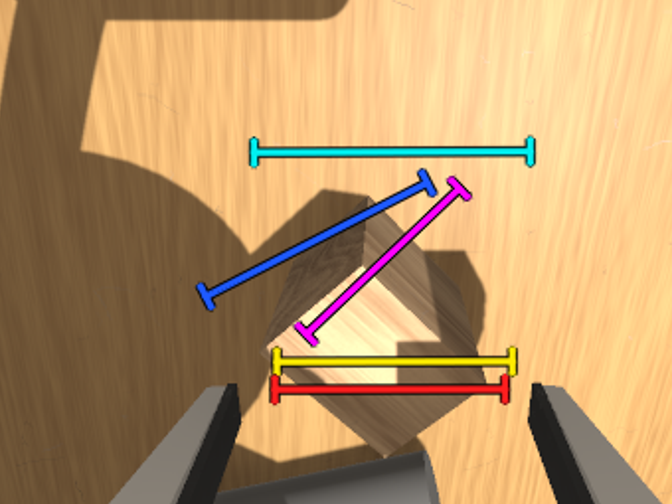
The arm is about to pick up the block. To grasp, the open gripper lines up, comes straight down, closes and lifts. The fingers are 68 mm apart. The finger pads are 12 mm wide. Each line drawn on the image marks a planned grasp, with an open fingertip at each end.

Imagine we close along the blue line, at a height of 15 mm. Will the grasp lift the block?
No.
